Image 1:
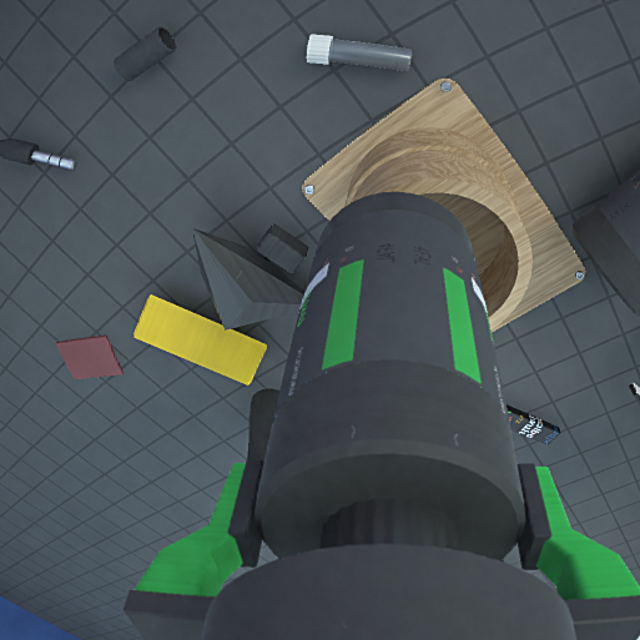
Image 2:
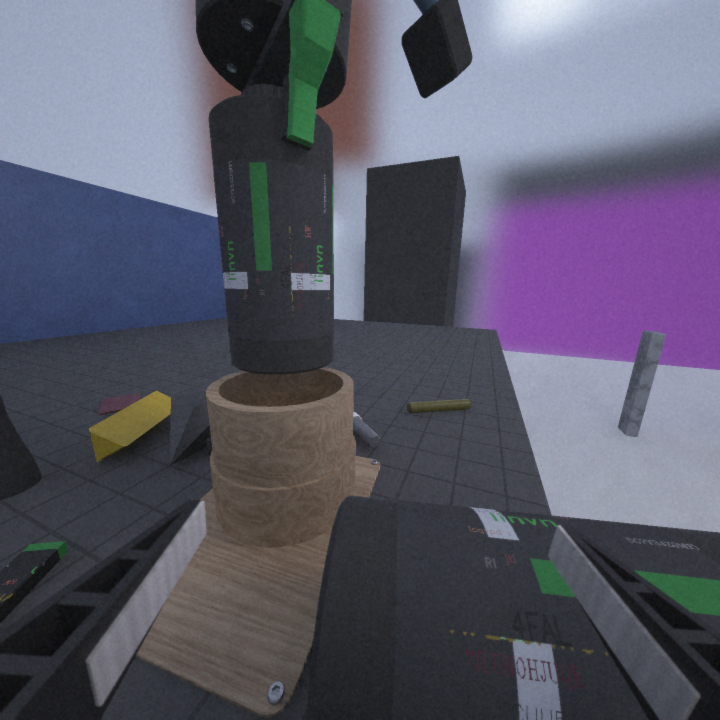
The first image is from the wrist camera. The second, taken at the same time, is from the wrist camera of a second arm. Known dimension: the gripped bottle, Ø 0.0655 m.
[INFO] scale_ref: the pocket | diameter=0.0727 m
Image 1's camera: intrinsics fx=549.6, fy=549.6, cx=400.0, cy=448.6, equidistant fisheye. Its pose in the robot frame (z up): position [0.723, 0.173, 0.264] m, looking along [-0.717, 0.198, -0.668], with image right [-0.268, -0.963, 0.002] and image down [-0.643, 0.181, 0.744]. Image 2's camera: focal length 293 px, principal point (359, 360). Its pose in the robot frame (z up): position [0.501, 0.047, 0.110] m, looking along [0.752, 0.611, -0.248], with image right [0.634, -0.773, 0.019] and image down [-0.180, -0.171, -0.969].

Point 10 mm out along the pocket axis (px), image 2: (283, 367)
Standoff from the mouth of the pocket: 8.6 mm
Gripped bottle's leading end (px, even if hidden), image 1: (394, 262)
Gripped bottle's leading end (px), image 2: (284, 361)
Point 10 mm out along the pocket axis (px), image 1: (437, 280)
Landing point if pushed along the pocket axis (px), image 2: (285, 373)
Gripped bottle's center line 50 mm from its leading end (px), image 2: (281, 283)
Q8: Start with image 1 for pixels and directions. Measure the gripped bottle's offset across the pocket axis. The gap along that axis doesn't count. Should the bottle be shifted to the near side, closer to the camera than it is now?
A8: No
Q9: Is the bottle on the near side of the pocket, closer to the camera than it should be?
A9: Yes
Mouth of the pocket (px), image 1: (436, 269)
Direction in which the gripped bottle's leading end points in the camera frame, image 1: [0.00, -0.74, 0.67]
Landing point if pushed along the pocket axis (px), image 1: (394, 252)
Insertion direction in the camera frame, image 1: [0.00, -0.74, 0.67]
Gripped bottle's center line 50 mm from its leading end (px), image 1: (393, 331)
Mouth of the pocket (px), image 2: (284, 382)
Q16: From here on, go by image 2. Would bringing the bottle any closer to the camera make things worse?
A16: No
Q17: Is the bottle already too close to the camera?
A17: No
